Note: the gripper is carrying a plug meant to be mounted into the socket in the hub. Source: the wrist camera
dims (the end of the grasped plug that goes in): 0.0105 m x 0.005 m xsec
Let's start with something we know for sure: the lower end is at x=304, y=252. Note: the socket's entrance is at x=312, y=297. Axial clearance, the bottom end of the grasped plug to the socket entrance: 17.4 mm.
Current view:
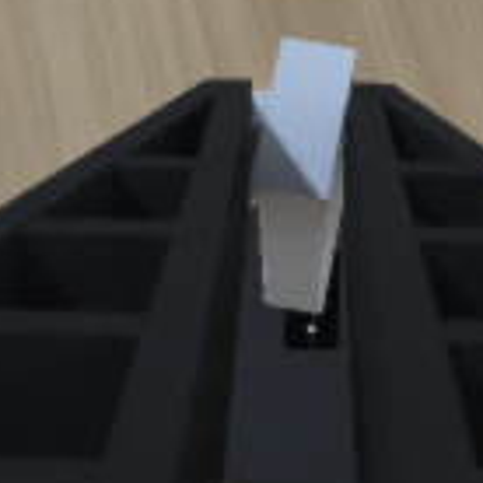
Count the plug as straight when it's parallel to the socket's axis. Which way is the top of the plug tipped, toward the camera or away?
toward
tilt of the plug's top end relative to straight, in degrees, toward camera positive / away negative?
+6°
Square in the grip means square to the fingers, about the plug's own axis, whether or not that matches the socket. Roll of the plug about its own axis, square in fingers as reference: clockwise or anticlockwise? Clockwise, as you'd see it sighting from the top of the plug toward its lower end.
clockwise
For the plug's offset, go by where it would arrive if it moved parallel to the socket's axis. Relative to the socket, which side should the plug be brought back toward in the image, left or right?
Right
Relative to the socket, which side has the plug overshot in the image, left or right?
Left
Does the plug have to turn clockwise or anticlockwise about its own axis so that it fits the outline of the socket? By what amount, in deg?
10 deg anticlockwise
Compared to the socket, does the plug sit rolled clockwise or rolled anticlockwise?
clockwise
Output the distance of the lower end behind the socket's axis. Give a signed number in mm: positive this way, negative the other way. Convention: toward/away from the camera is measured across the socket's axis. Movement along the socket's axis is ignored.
-4
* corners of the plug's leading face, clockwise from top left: x=287, y=192, x=343, y=201, x=321, y=315, x=263, y=304
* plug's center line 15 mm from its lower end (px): x=304, y=185
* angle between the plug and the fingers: 40 deg
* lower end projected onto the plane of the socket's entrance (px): x=301, y=335
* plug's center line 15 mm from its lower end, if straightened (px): x=306, y=166
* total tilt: 6 deg
